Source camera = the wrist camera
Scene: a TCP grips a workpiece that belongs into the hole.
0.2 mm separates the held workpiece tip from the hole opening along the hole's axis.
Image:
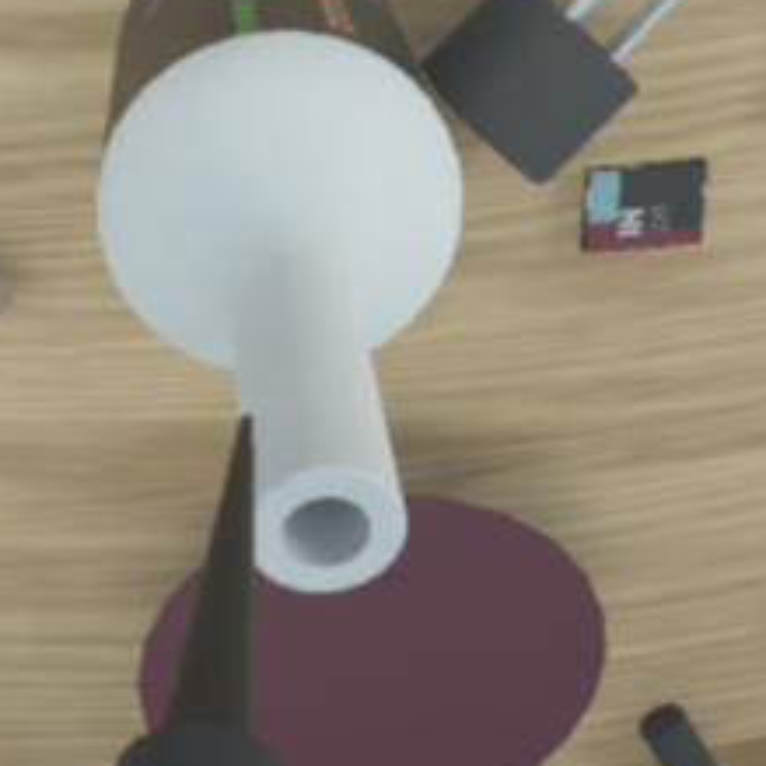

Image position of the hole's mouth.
(326, 532)
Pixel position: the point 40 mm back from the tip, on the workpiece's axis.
(213, 681)
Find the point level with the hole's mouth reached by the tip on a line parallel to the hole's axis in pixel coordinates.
(246, 419)
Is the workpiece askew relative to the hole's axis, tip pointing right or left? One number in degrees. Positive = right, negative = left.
+5
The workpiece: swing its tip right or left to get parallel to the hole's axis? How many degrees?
left, 5°
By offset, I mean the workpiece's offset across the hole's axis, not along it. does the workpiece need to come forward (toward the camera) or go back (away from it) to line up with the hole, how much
back, 14.7 mm
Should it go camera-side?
No.
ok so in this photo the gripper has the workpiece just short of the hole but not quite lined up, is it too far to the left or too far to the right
too far to the left
